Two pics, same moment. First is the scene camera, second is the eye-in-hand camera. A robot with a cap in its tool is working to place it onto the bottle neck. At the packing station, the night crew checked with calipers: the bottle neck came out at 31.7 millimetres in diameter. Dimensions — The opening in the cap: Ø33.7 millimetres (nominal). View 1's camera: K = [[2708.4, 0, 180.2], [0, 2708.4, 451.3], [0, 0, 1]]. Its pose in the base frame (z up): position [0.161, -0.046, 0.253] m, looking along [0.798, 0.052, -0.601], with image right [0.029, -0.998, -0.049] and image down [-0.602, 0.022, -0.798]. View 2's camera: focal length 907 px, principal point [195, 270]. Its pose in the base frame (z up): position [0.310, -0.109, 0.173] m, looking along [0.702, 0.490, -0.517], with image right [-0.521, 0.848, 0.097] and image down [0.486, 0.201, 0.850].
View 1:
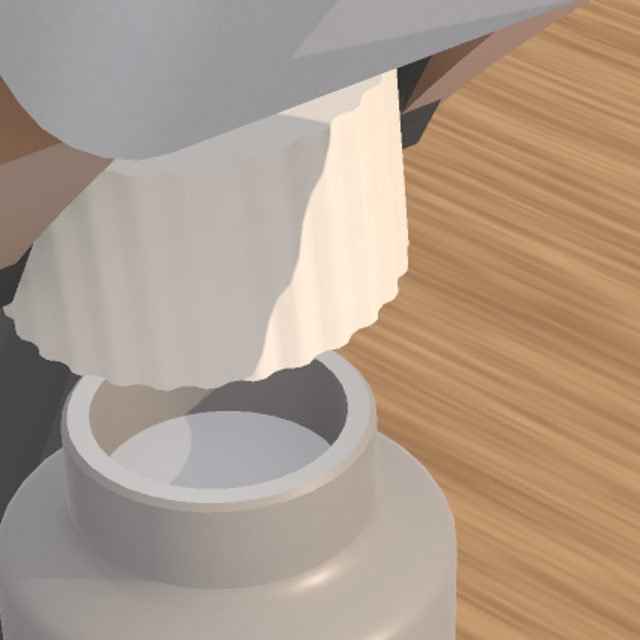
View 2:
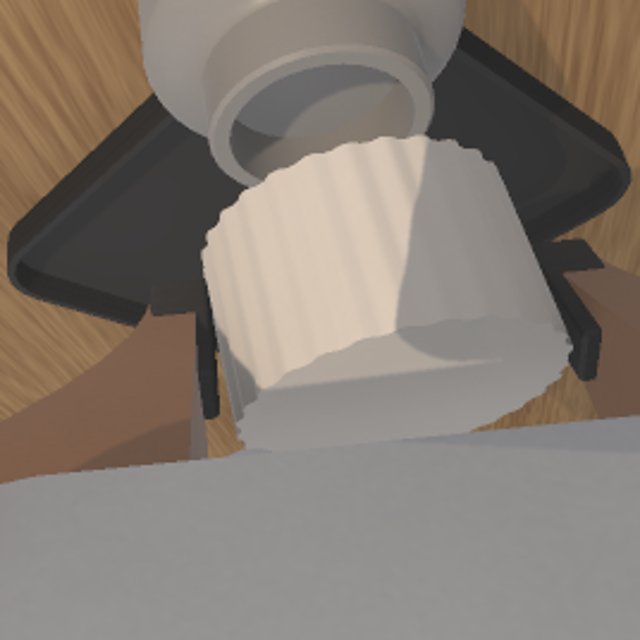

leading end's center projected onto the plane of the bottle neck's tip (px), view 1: [211, 412]
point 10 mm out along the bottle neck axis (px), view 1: [214, 326]

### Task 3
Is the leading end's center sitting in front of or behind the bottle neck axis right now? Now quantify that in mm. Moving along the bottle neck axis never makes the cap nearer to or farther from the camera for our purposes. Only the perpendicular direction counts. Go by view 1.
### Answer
in front, 0.5 mm
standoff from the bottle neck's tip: 17.7 mm
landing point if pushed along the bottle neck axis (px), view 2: [327, 130]
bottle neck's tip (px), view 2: [321, 130]

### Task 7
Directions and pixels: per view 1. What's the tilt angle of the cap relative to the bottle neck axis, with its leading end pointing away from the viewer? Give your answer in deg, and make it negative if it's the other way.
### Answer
2
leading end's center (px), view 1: [203, 263]
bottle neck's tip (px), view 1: [218, 409]
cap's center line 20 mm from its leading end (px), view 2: [394, 375]
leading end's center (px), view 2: [351, 235]
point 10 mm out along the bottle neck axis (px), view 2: [334, 188]

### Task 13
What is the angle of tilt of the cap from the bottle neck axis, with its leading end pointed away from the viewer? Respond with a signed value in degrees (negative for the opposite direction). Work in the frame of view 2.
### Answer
-1
